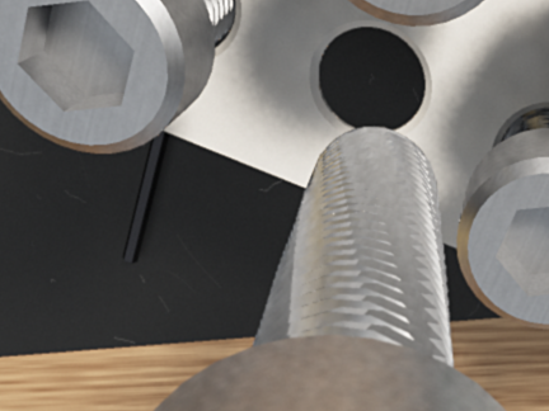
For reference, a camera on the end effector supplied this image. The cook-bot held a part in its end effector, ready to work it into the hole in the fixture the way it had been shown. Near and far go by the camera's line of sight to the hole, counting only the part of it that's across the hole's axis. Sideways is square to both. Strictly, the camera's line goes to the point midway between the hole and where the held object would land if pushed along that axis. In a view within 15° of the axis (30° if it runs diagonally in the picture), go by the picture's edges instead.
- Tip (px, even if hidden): (374, 185)
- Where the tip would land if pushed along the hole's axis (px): (409, 107)
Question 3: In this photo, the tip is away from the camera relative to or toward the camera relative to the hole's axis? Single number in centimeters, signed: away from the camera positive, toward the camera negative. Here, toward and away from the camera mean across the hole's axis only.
+0.03
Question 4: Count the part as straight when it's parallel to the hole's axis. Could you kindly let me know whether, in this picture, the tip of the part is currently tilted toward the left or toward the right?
The tip is tilted toward the left.
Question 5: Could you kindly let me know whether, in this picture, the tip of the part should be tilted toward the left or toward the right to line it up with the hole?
The tip should be tilted toward the right.
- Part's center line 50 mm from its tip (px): (362, 297)
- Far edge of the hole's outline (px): (347, 128)
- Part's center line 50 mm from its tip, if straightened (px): (310, 330)
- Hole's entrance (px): (370, 83)
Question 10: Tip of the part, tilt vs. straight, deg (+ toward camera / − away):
-8°
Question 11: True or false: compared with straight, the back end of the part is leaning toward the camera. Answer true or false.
true
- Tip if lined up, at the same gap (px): (325, 157)
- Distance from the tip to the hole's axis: 0.88 cm
